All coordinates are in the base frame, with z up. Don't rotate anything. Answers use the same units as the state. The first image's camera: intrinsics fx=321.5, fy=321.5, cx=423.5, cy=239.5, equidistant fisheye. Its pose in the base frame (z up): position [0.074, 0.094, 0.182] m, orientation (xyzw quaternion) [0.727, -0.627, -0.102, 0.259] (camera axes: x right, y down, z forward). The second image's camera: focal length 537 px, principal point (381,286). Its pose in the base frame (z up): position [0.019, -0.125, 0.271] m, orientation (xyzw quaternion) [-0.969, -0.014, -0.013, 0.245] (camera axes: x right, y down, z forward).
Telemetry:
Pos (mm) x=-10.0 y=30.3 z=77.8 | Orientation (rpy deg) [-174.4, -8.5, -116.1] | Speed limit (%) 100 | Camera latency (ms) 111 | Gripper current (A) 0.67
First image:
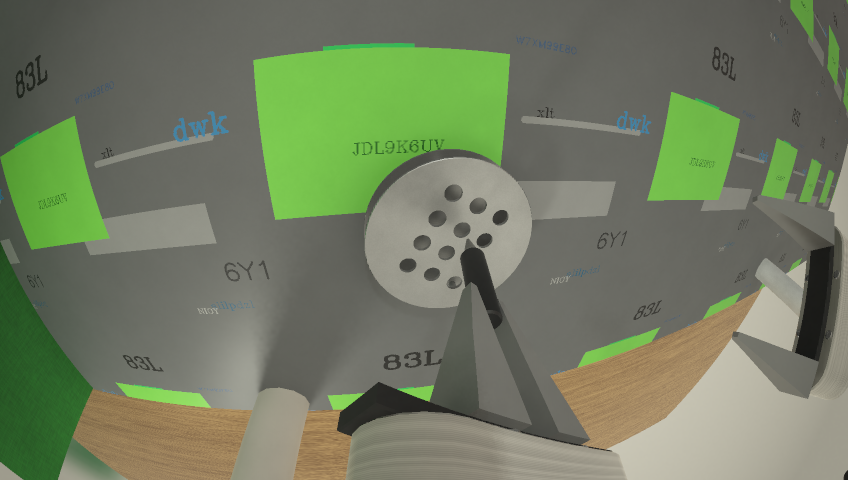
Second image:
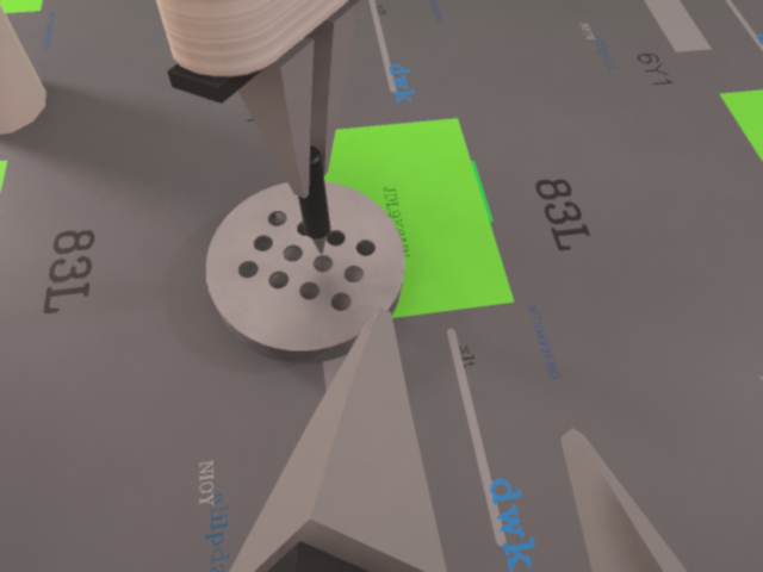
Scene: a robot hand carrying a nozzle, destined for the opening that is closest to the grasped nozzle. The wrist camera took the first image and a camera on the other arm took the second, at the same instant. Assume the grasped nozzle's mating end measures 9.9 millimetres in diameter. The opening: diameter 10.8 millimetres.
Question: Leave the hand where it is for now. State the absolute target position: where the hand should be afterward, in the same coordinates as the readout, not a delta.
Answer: x=-10.0 y=30.3 z=77.8
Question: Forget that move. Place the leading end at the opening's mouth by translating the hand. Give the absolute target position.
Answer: x=-9.9 y=30.6 z=66.2
